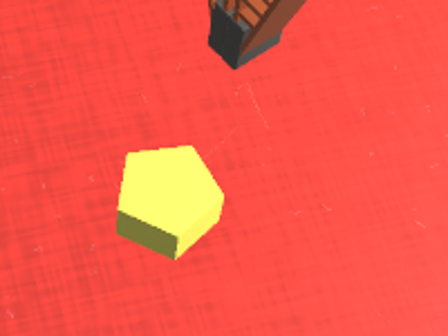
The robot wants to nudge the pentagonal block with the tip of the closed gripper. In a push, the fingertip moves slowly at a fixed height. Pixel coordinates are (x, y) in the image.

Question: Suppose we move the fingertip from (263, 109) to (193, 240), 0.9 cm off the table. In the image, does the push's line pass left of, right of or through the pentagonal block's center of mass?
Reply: Right of it

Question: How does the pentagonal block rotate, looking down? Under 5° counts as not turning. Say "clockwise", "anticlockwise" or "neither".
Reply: clockwise
